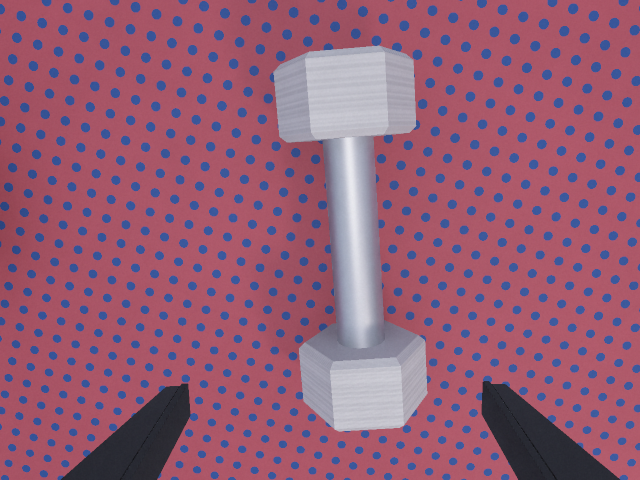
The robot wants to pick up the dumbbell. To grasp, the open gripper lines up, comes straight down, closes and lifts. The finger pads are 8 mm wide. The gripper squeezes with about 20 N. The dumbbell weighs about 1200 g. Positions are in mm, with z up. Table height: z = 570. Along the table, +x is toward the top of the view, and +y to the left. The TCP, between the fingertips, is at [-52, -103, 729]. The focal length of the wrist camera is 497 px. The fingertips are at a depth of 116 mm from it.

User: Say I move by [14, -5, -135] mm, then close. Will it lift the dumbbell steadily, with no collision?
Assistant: Yes

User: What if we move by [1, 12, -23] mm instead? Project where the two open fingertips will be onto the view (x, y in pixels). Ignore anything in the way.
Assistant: [169, 354] and [412, 352]

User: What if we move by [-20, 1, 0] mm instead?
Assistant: [191, 476] and [473, 475]

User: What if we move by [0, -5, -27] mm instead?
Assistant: [233, 351] and [470, 349]
